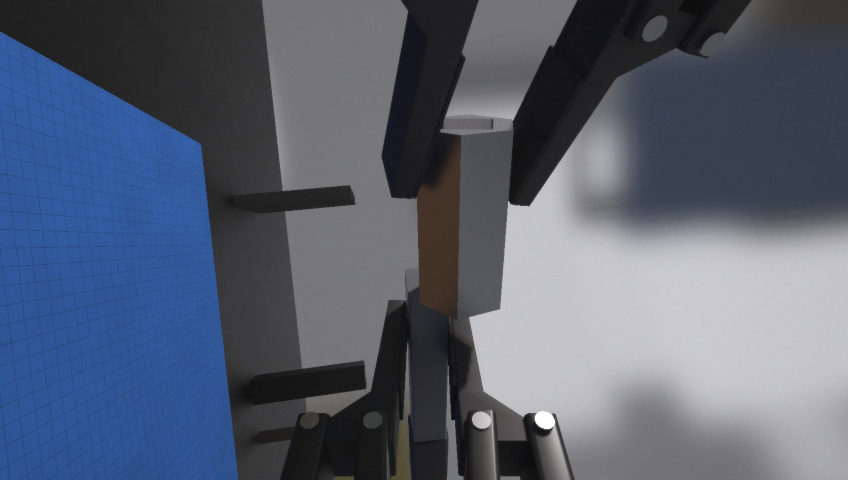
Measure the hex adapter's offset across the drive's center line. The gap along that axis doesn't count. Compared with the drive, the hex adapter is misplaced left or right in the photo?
Right
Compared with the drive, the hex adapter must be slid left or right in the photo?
Left
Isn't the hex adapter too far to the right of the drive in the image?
Yes
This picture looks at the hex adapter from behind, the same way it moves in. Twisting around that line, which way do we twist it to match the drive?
Counterclockwise.
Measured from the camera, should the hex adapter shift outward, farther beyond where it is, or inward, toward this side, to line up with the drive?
Outward
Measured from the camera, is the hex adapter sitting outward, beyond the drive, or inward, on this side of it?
Inward
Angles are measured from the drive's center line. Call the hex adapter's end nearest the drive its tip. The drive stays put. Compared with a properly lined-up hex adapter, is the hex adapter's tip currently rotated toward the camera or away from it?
The tip is rotated 4° toward the camera.
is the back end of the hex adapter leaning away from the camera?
yes
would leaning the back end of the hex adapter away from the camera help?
no
